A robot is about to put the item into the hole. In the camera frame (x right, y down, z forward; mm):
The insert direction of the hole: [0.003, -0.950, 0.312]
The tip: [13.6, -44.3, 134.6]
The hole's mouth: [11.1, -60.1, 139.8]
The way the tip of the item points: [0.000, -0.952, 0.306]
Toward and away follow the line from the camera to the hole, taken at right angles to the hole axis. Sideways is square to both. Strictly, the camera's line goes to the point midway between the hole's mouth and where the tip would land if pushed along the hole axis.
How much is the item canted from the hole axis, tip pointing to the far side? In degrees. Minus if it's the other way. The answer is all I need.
-0.4

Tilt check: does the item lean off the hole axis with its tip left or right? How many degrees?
0.1° left

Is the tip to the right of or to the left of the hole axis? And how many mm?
3 mm right
